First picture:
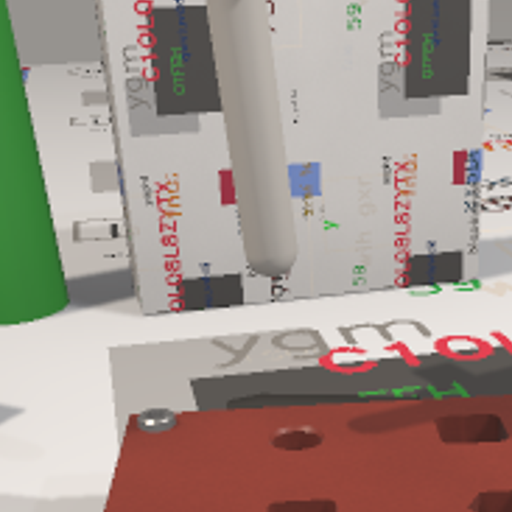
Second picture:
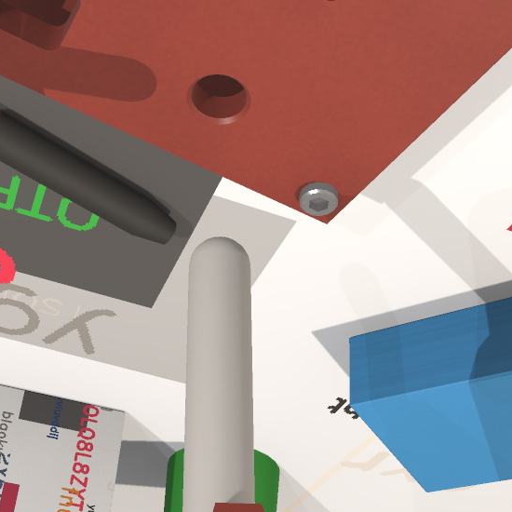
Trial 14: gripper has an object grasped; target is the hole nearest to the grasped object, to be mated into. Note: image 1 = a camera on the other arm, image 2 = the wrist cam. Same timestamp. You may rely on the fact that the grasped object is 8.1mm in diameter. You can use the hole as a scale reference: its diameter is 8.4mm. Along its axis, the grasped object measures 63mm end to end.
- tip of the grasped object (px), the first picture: (274, 275)
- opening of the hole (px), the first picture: (296, 437)
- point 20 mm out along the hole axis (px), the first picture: (290, 322)
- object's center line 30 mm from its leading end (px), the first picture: (244, 61)
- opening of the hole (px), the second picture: (218, 99)
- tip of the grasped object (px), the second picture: (219, 243)
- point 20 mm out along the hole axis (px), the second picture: (207, 198)
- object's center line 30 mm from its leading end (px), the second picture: (219, 447)
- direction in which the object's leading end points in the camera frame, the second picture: [0.00, -0.86, 0.51]
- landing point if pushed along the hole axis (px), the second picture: (233, 100)
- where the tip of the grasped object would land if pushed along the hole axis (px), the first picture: (285, 441)
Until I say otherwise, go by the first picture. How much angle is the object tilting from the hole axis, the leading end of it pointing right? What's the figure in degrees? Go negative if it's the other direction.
+4
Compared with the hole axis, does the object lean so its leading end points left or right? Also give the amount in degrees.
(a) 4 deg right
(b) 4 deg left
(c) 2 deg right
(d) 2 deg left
a
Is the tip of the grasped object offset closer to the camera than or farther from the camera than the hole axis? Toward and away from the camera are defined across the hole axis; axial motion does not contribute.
closer
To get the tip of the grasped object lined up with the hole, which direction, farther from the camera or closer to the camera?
farther
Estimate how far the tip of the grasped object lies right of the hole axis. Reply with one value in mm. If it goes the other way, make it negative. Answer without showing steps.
-2.0
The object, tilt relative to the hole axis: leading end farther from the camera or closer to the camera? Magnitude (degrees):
farther, 1 deg
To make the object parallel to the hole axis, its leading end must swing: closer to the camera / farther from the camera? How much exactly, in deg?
closer, 1 deg
